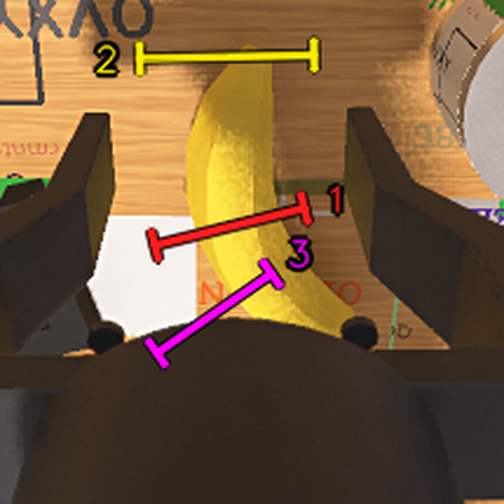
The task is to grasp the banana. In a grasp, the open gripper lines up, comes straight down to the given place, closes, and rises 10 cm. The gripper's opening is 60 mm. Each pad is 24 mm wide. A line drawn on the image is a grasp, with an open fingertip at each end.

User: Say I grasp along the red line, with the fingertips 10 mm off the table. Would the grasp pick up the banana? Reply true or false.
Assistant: true
